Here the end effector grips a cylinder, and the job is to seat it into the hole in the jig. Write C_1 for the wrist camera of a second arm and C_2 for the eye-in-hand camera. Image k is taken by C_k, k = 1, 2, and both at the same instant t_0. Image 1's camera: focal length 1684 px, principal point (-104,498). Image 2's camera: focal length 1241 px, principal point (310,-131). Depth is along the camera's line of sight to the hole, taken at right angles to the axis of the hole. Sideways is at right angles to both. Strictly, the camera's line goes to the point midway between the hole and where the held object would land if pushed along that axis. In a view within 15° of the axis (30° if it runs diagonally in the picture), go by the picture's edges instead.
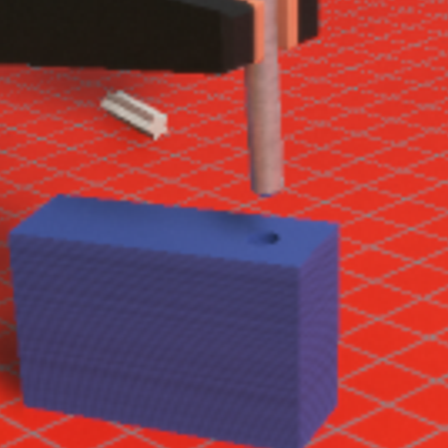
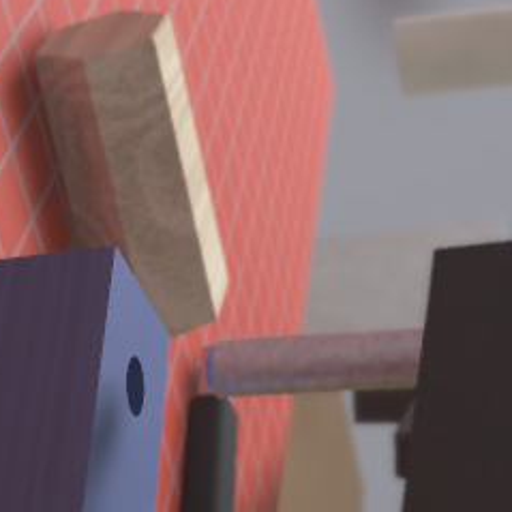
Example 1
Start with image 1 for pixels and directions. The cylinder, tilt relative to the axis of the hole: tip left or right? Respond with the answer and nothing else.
right

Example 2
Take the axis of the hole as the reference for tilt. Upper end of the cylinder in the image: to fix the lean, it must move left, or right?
right
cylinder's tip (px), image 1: (267,192)
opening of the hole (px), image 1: (262,238)
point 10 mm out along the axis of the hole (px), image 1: (262,186)
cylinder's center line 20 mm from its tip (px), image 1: (262,86)
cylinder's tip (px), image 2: (209,368)
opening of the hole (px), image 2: (135,386)
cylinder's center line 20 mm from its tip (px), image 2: (395,357)
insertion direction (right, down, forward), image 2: [-0.98, 0.16, 0.14]
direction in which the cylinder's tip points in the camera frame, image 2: [-0.99, 0.10, 0.11]
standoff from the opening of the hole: 9 mm
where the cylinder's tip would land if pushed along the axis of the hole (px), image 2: (132,376)
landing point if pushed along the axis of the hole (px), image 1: (267,236)

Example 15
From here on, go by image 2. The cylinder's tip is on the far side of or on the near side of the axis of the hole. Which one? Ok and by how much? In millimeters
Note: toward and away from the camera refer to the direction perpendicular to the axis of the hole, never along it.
near side, 1 mm

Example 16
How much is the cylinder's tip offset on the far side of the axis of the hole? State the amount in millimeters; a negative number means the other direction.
-1
